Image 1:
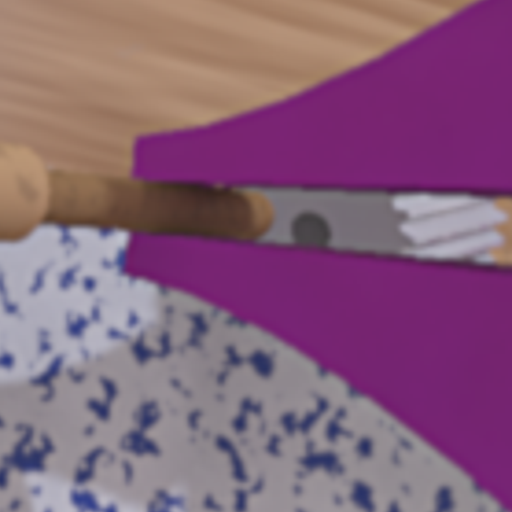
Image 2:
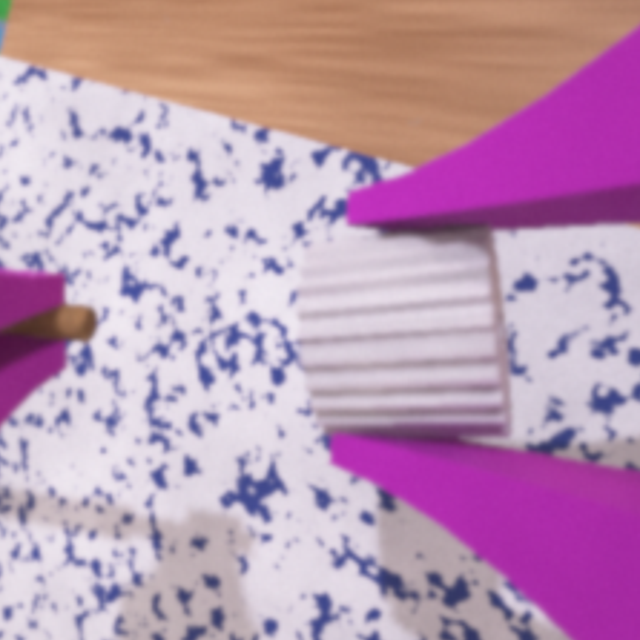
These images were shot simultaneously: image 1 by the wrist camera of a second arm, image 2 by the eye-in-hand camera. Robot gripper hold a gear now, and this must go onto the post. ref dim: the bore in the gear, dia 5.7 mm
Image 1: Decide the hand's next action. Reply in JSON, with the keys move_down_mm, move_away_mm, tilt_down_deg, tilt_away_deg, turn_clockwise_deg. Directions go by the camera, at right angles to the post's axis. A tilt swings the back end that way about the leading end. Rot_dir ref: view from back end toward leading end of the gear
{"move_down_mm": -1.4, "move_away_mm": -10.9, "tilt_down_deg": 11, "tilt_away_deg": 4, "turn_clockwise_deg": 0}
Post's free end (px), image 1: [252, 215]
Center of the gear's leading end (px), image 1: [310, 232]
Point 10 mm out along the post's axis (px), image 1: [305, 220]
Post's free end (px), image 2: [90, 324]
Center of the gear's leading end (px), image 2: [324, 339]
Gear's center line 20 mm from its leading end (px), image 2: [496, 327]
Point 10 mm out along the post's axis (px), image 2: [157, 331]
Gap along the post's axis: 30 mm
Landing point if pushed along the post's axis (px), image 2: [121, 318]
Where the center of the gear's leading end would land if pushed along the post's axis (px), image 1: [164, 220]
